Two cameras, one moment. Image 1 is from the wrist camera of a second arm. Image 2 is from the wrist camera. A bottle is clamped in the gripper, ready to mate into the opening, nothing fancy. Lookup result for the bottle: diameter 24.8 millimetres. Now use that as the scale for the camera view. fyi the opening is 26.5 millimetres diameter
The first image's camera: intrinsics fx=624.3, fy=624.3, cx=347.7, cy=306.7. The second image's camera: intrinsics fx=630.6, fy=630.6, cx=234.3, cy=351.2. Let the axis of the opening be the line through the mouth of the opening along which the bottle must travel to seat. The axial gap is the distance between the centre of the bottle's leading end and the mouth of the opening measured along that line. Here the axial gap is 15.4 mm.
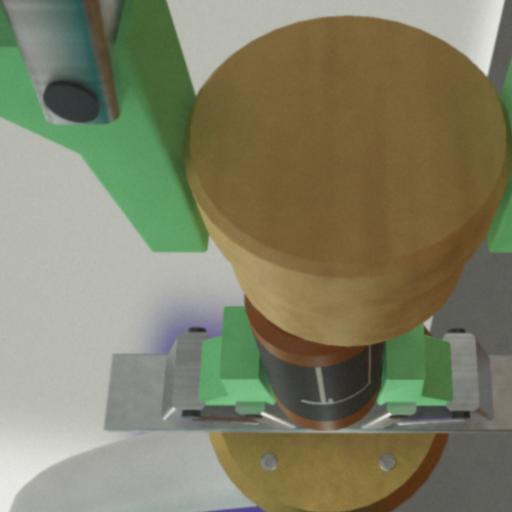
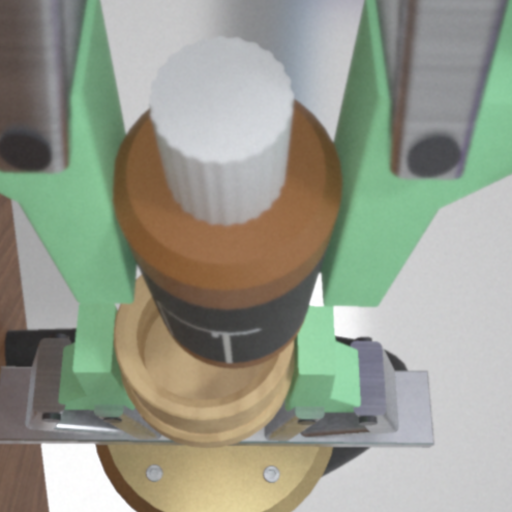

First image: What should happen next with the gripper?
Swing the bottle's rear end 4° away from the camera, pivoting on its leading end. Shift the bottle 6 mm right. Then push it straight in.
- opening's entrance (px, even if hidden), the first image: (348, 237)
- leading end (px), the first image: (314, 285)
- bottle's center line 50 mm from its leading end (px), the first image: (329, 394)
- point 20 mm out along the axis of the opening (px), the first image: (348, 297)
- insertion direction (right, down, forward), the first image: [0.00, -0.43, -0.90]
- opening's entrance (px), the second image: (204, 330)
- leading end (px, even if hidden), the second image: (234, 299)
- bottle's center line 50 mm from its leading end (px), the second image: (222, 126)
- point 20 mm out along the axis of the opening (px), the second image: (198, 288)
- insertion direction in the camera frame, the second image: [0.00, 0.31, 0.95]
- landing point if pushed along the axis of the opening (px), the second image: (233, 330)
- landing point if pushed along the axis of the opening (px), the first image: (309, 238)
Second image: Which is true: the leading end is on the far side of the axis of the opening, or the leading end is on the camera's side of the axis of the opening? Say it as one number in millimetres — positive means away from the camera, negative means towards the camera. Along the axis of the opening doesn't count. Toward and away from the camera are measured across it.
0
